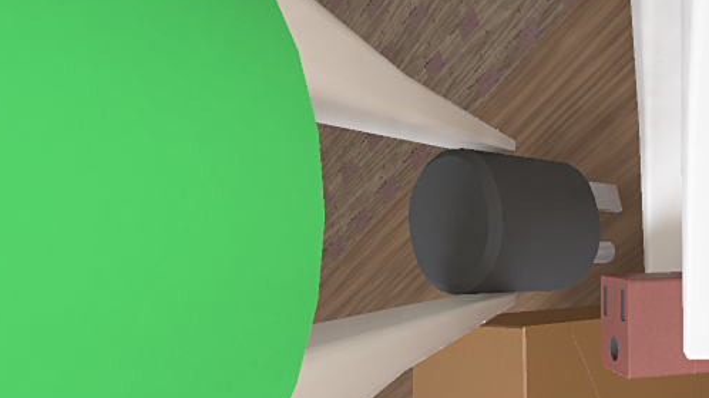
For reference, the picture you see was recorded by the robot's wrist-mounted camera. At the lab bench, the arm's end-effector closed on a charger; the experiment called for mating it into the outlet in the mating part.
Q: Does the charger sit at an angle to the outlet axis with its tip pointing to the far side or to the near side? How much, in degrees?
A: far side, 33 degrees
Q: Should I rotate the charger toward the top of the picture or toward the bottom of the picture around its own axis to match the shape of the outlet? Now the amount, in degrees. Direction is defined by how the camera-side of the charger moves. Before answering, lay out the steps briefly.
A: Across its tip, its midline runs from (594, 195) to (610, 261)
Matched to the outlet, that would run from (603, 193) to (601, 262)
So it's rolled about 19° toward the top of the picture
Final answer: down, 19 degrees
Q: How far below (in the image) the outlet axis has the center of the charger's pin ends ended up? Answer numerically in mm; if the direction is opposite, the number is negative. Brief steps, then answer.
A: Tip at (602, 228), outlet at (613, 324)
Gap along the axis ≈ 3.3 mm
Pushed straight in, it lands at (615, 228)
Its miss has a component of 96.1 px toward the top of the picture
Scale that way ≈ 4.2 px/mm
Offset = 96.1 / 4.2 = 22.9 mm
Final answer: -22.9
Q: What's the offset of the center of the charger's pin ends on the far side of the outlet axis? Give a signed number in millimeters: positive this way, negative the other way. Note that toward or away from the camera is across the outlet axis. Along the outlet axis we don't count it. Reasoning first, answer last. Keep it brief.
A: Tip at (602, 228), outlet at (613, 324)
Gap along the axis ≈ 3.3 mm
Pushed straight in, it lands at (615, 228)
Its miss has a component of 5.1 px to the near side
Scale that way ≈ 1.36 px/mm
Offset = 5.1 / 1.36 = 3.7 mm
Final answer: -3.7
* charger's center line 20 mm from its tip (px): (545, 225)
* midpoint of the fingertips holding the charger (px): (496, 222)
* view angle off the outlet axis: 71 degrees
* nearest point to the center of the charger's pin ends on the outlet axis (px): (600, 325)
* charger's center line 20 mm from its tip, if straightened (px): (519, 229)
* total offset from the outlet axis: 23.2 mm
